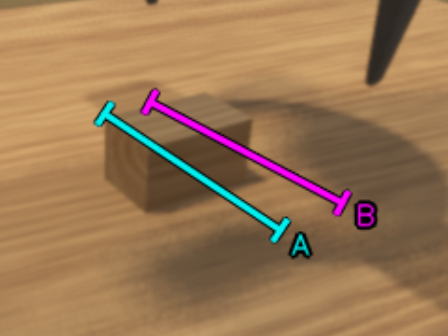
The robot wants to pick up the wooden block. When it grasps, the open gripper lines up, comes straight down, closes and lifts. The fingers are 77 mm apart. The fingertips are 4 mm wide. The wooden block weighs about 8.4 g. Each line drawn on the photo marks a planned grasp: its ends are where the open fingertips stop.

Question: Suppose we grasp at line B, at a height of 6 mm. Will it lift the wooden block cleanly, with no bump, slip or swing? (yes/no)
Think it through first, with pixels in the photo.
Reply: Open fingertips: [150, 102] and [342, 203]
Way in: clear.
The fingers overlap it by 13 mm from their tips.
They meet a corner or a slope.
That's too steep for friction to hold.
Answer: no
